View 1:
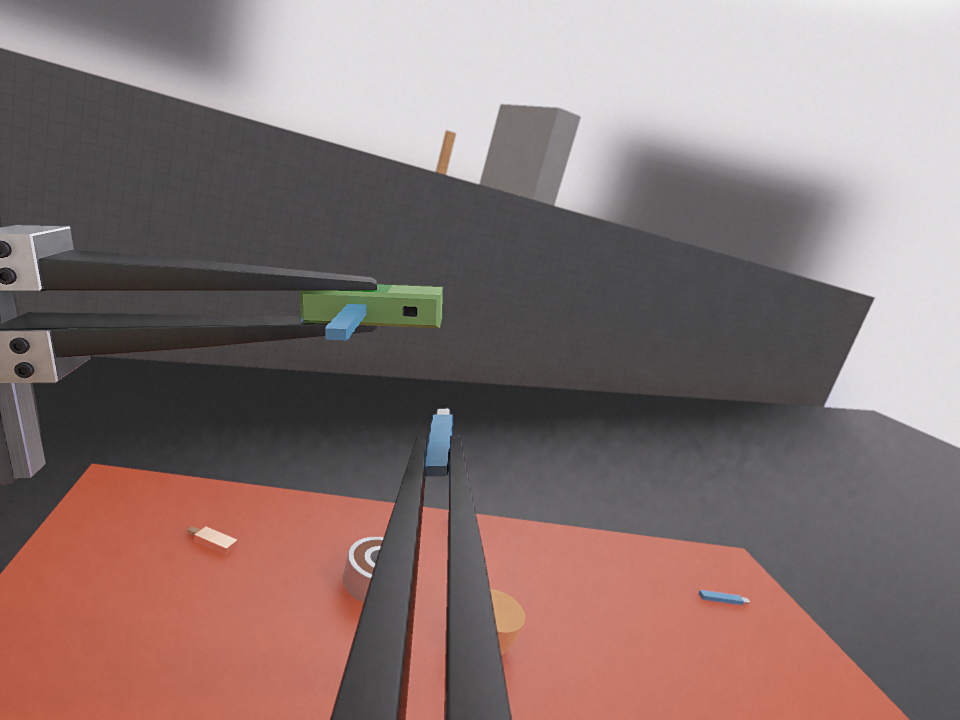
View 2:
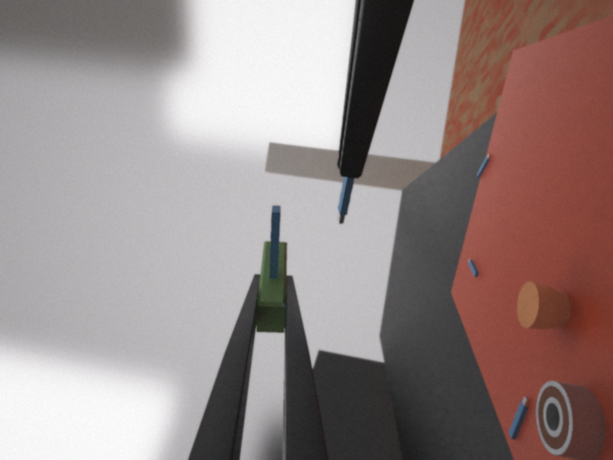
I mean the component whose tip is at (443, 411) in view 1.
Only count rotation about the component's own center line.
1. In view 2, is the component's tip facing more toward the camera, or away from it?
Away
